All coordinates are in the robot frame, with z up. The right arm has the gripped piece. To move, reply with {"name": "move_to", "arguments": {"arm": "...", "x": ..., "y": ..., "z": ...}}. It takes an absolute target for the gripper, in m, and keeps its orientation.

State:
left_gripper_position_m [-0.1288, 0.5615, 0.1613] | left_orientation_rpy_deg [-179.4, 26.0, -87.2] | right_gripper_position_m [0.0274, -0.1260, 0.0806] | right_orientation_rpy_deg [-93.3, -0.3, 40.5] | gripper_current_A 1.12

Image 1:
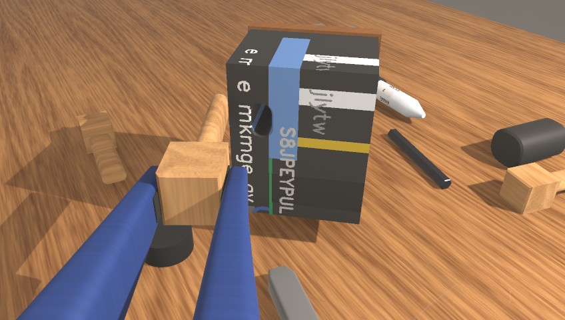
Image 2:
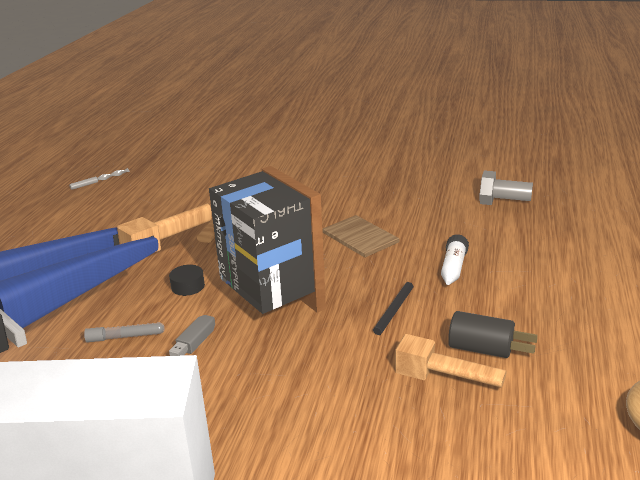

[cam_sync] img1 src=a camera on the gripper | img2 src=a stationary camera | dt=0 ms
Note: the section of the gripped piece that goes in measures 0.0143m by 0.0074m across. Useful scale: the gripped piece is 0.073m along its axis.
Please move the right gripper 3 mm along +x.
{"name": "move_to", "arguments": {"arm": "right", "x": 0.0304, "y": -0.1260, "z": 0.0806}}

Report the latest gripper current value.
1.12 A
